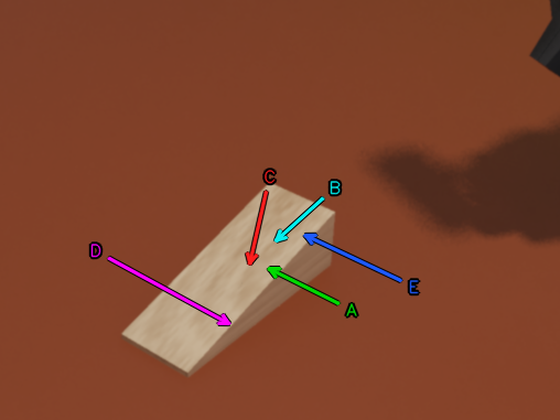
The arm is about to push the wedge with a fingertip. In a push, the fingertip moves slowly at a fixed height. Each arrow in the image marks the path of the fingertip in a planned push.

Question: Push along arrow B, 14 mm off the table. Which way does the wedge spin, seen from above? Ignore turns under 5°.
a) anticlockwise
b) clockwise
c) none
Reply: c
